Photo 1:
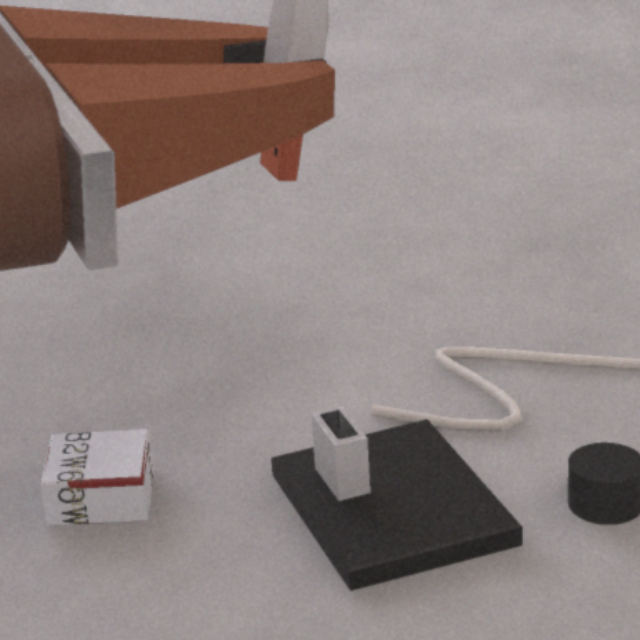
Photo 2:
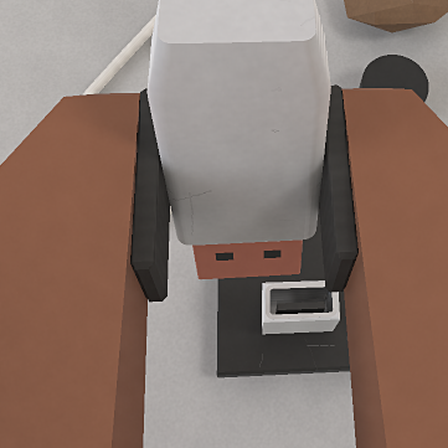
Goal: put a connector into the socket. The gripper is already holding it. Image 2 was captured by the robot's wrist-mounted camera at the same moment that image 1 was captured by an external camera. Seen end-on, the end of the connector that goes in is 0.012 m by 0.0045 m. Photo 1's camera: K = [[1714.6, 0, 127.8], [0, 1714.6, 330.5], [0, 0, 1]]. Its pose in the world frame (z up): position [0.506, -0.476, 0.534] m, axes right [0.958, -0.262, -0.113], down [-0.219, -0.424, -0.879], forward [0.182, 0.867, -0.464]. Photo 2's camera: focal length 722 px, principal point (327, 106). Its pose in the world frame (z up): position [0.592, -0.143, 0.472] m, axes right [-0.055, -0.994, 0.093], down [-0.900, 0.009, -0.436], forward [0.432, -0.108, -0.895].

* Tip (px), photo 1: (277, 172)
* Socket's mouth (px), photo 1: (338, 424)
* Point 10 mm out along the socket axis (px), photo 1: (336, 387)
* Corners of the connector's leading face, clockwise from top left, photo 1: (258, 163), (277, 163), (297, 181), (278, 181)
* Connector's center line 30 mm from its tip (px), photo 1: (296, 39)
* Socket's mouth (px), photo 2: (301, 300)
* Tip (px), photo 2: (249, 260)
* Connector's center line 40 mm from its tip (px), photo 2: (237, 20)
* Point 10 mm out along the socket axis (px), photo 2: (304, 290)
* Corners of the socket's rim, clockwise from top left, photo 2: (269, 288), (331, 286), (333, 312), (270, 314)
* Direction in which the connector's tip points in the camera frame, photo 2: [-0.06, 0.62, 0.78]
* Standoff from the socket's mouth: 61.3 mm
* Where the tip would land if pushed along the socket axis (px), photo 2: (250, 337)
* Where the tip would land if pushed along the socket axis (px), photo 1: (296, 410)

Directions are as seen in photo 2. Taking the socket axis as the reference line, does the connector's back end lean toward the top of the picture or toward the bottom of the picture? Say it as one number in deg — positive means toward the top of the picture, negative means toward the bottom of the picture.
+12.7

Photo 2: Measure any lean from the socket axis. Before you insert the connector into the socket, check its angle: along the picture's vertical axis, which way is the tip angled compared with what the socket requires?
Down

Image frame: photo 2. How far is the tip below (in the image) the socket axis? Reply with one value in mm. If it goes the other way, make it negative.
+7.2

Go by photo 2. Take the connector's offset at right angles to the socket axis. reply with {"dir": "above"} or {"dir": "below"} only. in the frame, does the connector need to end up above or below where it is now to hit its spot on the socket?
{"dir": "above"}

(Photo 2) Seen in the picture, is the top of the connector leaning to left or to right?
left

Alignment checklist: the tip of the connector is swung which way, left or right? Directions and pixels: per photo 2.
right

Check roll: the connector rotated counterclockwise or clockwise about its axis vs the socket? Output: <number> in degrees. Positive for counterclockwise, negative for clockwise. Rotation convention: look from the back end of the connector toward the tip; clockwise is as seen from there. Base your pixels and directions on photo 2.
+0.9

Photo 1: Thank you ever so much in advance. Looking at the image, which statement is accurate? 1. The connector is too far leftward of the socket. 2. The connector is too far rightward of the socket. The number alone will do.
1
